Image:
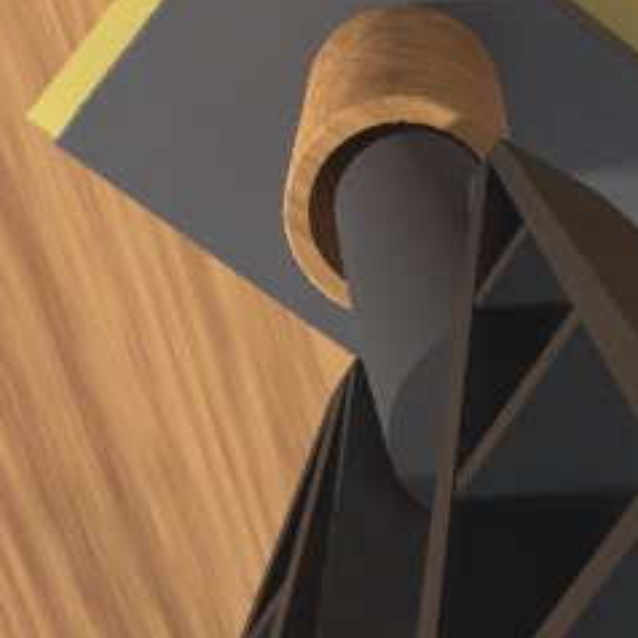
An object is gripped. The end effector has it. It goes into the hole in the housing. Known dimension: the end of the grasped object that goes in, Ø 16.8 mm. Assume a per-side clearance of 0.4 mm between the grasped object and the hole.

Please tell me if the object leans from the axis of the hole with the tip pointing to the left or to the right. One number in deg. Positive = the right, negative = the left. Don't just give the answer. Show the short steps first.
Tip at [410, 201]
10 mm back along its center line: [433, 252]
If it were straight, that would be at [410, 241]
The difference has a component of 23.1 px to the right
At about 11.77 px/mm, that's 23.1 / 11.77 = 2.0 mm
Its tail end leans asin(2.0 / 10) = 12° that way, so its tip points to the left
Final answer: -12

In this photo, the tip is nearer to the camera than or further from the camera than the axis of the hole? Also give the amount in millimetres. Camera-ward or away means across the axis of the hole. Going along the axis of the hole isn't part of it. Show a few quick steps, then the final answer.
Tip at [410, 201], hole at [402, 211]
Gap along the axis ≈ 2.6 mm
Pushed straight in, it lands at [409, 192]
Its miss has a component of 19.7 px nearer to the camera
Scale that way ≈ 10.21 px/mm
Offset = 19.7 / 10.21 = 1.9 mm
Final answer: Nearer, 1.9 mm

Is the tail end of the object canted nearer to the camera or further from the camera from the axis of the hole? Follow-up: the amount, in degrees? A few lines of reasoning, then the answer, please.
Tip at [410, 201]
10 mm back along its center line: [433, 252]
If it were straight, that would be at [410, 241]
The difference has a component of 11.5 px further from the camera
At about 11.03 px/mm, that's 11.5 / 11.03 = 1.0 mm
Its tail end leans asin(1.0 / 10) = 6° that way, so its tip points nearer to the camera
Final answer: Further, 6°

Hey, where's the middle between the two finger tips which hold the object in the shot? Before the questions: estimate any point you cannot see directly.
[461, 296]

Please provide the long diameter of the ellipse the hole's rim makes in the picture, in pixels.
189 px

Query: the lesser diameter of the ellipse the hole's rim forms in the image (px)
177 px

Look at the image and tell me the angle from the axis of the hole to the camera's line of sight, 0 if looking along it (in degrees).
20°

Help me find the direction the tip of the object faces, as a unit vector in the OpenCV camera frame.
[-0.23, -0.35, 0.91]

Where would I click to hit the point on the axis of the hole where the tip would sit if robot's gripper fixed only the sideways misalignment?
[402, 221]
